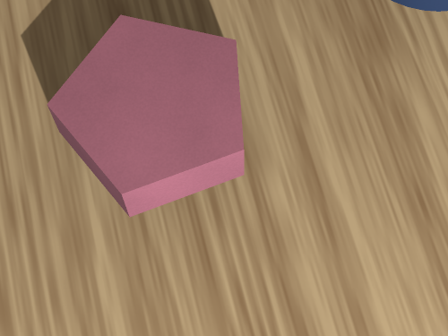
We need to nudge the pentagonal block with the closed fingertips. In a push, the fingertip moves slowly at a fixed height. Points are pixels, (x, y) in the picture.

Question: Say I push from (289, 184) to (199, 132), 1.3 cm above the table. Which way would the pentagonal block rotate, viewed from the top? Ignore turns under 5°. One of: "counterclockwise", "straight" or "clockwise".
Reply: straight
